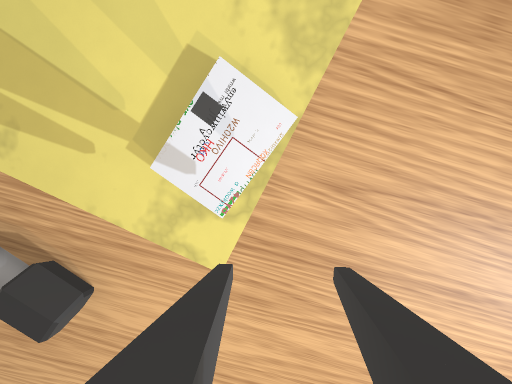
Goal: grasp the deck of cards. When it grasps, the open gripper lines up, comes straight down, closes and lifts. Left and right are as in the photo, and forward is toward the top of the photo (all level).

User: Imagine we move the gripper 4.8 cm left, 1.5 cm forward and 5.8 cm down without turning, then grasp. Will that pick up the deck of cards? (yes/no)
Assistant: no

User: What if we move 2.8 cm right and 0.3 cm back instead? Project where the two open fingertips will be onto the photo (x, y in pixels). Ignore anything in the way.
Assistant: [287, 276] and [389, 279]

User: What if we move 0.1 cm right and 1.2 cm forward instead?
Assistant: [233, 249] and [336, 252]

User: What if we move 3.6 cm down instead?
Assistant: [240, 241] and [318, 243]

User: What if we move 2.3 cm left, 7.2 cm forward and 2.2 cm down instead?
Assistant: [194, 130] and [288, 131]
